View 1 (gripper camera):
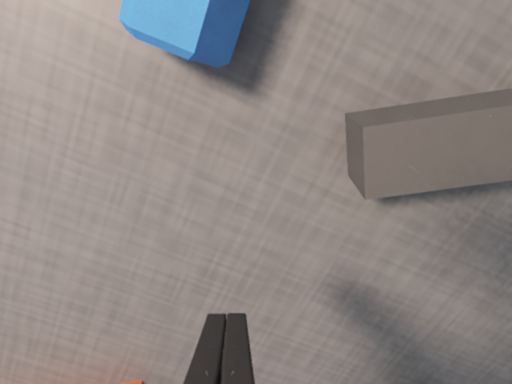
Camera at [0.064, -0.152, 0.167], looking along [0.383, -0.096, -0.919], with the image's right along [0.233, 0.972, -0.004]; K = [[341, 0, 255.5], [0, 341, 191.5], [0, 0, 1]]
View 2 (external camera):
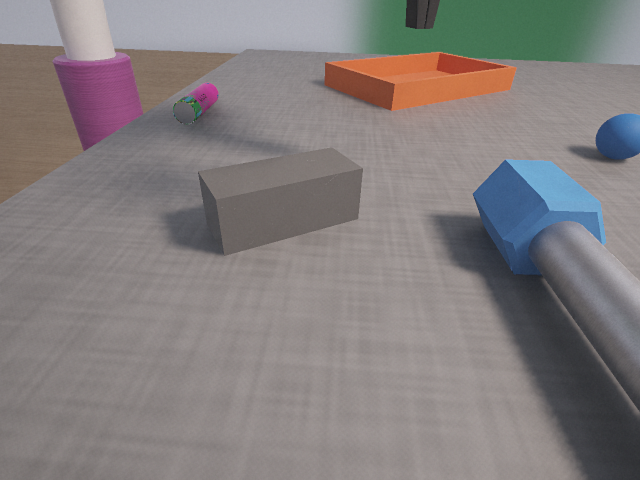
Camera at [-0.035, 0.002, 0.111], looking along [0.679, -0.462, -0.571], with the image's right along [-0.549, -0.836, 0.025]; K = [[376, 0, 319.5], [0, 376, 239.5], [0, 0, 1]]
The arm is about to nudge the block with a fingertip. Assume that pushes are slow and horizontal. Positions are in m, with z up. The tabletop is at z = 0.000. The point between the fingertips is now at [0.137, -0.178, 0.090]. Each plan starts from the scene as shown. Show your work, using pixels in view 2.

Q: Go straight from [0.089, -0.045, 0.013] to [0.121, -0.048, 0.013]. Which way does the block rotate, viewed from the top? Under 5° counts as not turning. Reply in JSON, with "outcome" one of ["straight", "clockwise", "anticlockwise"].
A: Center of mass: [283, 196]
Path: [248, 253] to [226, 218]
Looking along the push, its line passes 0.032 m left of the center of mass.
Pushing on the left turns it clockwise.
Answer: {"outcome": "clockwise"}

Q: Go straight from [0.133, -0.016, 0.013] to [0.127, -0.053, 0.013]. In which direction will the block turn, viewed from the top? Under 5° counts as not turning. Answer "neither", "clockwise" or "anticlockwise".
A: Center of mass: [283, 196]
Path: [152, 224] to [230, 209]
The line of the push goes through the center of mass.
That leaves almost no lever to turn it.
Answer: neither

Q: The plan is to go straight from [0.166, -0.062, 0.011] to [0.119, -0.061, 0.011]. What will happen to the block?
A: Center of mass: [283, 196]
Path: [219, 181] to [252, 217]
Looking along the push, its line passes 0.020 m right of the center of mass.
Pushing on the right turns it counterclockwise.
Answer: It slides, and turns counterclockwise by about 35° (seen from above).

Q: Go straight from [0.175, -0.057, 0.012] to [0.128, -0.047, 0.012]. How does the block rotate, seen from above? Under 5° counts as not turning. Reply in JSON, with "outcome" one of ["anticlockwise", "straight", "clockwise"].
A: Center of mass: [283, 196]
Path: [206, 175] to [218, 215]
Looking along the push, its line passes 0.034 m right of the center of mass.
Pushing on the right turns it counterclockwise.
Answer: {"outcome": "anticlockwise"}
